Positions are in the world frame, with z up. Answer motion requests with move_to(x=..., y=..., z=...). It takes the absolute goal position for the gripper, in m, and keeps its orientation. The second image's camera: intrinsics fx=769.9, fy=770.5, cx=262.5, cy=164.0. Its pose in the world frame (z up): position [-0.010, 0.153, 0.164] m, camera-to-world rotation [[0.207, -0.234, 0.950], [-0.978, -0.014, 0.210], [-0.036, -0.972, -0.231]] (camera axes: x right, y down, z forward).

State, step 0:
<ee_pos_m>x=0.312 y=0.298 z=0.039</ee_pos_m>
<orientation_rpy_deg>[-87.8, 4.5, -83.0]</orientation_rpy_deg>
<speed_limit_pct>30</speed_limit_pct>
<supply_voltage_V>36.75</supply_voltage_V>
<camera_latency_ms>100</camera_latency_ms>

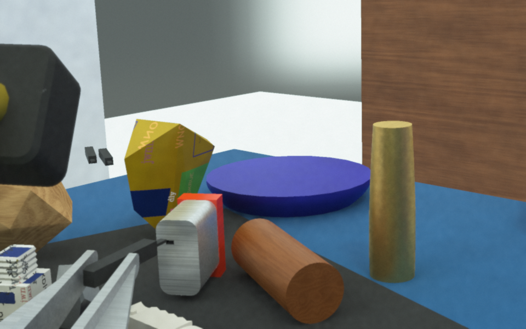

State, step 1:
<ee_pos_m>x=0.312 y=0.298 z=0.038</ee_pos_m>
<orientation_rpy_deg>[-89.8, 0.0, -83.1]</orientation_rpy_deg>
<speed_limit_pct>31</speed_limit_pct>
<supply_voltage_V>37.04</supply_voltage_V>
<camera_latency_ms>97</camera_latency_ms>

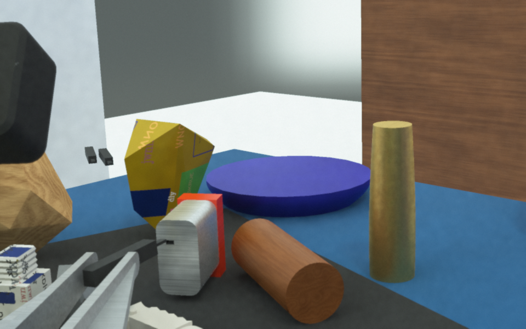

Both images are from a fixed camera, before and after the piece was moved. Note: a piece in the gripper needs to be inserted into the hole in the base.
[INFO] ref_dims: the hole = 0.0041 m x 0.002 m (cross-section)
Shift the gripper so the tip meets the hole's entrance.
move_to(x=0.322, y=0.298, z=0.033)

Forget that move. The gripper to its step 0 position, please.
move_to(x=0.312, y=0.298, z=0.039)
